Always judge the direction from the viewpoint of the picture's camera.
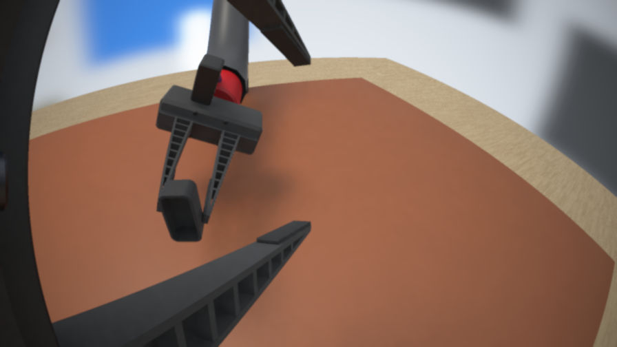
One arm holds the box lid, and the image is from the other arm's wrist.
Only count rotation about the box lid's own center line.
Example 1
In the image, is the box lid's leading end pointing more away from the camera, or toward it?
Toward
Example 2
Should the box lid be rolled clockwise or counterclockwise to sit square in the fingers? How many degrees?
Clockwise, 21°
